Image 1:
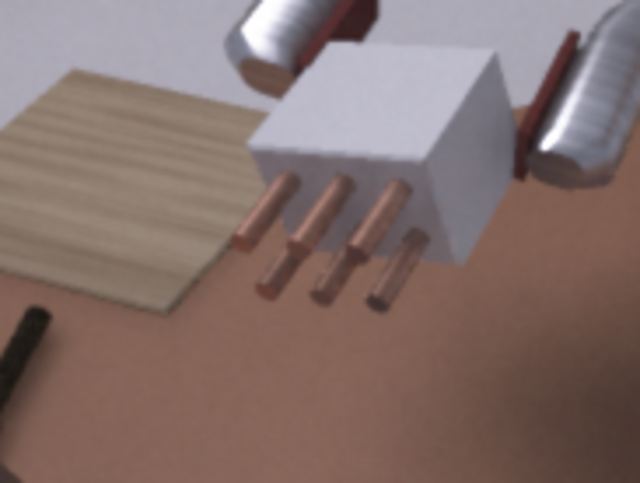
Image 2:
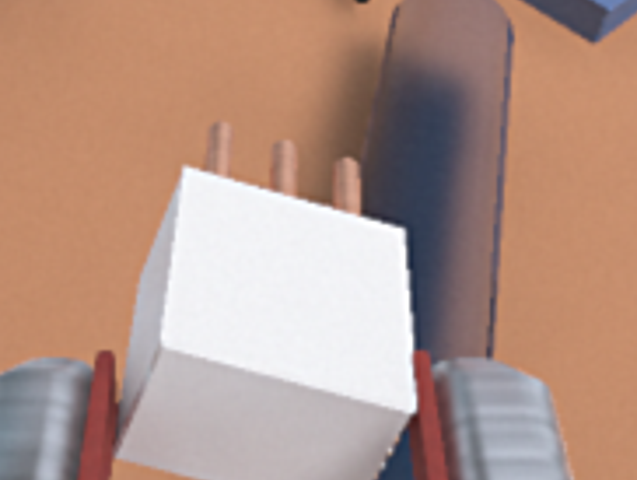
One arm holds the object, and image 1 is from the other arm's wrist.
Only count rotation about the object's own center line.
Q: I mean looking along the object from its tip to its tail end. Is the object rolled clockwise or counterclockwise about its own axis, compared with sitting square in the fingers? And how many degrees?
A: Counterclockwise, 19°
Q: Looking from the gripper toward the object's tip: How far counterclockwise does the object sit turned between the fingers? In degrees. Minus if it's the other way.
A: -19
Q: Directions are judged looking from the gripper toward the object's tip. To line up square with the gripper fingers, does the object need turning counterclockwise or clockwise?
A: Counterclockwise
